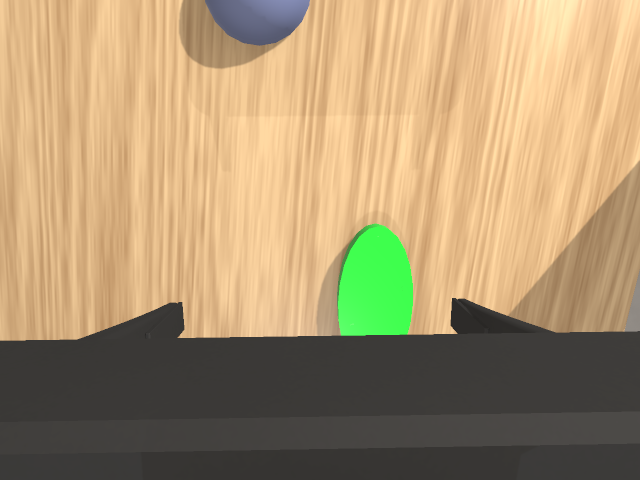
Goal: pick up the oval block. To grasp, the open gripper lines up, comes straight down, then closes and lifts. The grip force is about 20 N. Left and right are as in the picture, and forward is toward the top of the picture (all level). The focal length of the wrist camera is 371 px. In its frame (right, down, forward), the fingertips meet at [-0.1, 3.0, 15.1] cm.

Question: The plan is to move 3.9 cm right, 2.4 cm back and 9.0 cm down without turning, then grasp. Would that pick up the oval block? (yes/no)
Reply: yes

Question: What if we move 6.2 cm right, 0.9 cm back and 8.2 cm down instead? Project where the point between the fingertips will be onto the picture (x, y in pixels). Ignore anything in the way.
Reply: [415, 278]

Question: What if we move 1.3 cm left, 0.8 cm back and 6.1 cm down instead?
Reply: [294, 287]

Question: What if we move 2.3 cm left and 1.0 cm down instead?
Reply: [264, 305]
